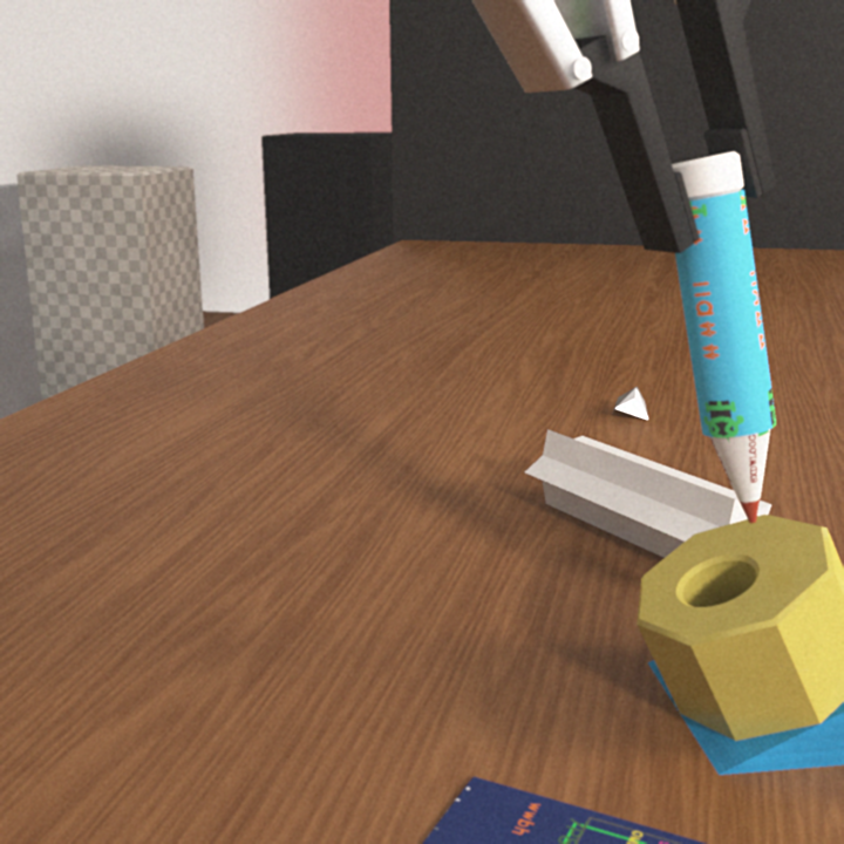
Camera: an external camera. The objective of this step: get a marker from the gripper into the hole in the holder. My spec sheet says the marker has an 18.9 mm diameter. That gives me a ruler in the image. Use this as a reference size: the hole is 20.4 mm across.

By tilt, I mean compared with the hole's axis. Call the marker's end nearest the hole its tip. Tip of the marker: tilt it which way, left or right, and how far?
14° to the right

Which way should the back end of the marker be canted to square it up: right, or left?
It should be canted left.

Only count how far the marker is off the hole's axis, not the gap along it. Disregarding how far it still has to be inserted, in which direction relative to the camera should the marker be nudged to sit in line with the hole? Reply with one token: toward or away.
toward

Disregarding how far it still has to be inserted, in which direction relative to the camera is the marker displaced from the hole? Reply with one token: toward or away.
away

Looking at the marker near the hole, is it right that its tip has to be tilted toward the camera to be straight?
No

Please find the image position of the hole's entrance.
(717, 580)

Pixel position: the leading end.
(752, 522)

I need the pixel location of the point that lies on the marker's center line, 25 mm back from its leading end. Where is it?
(739, 432)

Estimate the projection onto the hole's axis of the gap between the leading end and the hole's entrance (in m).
0.008

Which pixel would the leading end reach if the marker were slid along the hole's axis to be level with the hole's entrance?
(763, 547)

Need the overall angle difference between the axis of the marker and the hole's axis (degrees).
17
